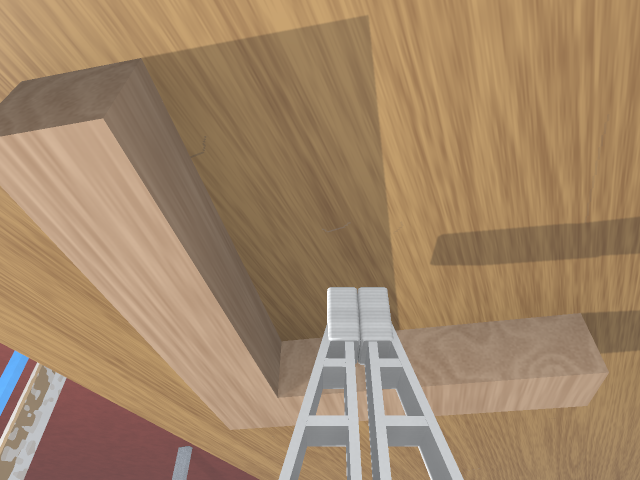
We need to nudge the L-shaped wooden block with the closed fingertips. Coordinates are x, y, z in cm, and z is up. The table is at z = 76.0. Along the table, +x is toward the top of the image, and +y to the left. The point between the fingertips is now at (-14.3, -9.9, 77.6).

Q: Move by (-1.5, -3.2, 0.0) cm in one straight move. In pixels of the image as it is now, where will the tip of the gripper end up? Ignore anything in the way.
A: (458, 328)

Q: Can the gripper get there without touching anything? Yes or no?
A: Yes
